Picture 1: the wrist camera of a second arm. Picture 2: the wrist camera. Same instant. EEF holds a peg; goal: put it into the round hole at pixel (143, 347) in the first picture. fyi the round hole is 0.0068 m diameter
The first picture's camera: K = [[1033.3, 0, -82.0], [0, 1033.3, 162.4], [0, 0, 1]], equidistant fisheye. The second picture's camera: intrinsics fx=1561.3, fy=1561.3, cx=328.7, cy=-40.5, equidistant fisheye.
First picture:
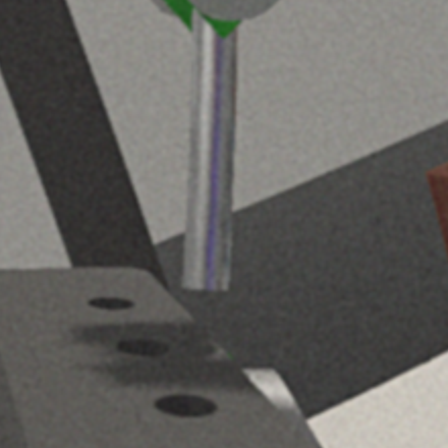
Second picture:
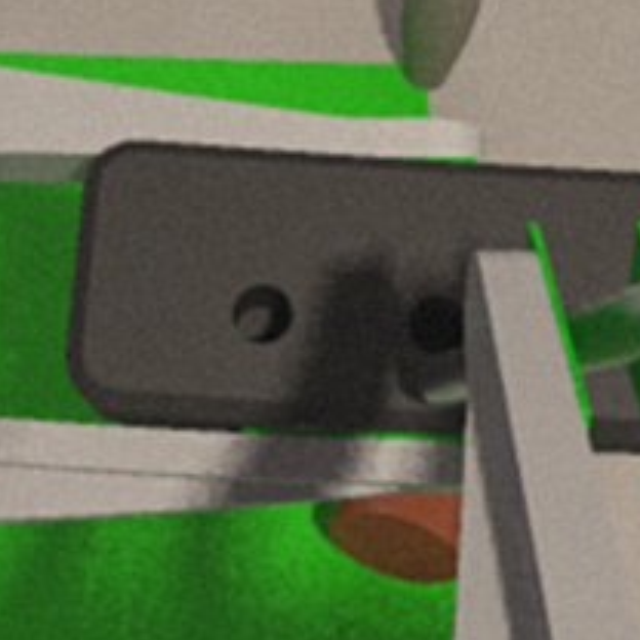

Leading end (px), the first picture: (205, 288)
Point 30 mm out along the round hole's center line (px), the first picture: (155, 102)
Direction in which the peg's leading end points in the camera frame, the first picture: [-0.06, 1.00, -0.06]
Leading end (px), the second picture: (443, 379)
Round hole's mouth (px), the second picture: (438, 325)
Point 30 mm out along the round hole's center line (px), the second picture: (472, 264)
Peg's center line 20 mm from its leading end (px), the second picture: (507, 361)
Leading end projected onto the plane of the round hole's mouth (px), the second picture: (436, 390)
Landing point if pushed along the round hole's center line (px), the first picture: (200, 345)
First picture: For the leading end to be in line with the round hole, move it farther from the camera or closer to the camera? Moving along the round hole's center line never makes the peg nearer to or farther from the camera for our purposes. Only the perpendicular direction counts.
Closer
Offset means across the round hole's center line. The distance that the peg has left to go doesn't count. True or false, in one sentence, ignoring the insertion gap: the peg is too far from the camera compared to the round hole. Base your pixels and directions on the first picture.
True, it is too far from the camera.
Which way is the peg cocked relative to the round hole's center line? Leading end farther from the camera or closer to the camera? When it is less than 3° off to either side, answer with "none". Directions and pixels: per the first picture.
Closer
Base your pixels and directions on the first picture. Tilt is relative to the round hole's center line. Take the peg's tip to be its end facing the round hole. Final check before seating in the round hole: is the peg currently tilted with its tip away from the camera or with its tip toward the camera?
It is tilted with its tip 12.1° toward the camera.
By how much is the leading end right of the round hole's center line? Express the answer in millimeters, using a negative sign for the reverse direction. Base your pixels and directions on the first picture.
7.1
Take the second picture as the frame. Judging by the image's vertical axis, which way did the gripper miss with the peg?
Down
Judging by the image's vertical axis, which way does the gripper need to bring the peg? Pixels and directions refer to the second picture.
Up
